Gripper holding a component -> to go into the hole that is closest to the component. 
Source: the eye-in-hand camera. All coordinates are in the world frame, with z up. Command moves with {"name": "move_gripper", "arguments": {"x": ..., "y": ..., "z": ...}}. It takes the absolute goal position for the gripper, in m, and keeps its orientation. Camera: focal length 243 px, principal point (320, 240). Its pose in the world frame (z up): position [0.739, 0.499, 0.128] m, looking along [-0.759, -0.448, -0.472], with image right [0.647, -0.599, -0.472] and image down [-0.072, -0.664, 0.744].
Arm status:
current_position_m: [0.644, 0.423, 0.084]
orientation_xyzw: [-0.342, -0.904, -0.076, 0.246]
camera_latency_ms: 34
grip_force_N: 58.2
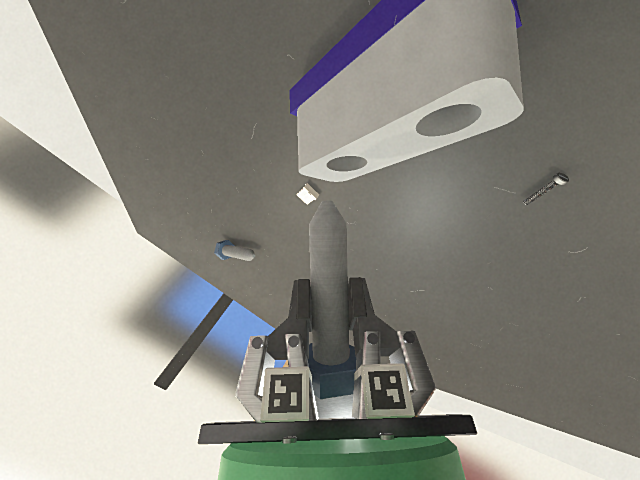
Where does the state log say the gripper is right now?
[0.644, 0.423, 0.084]

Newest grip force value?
58.2 N

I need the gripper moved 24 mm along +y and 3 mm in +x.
{"name": "move_gripper", "arguments": {"x": 0.647, "y": 0.447, "z": 0.084}}
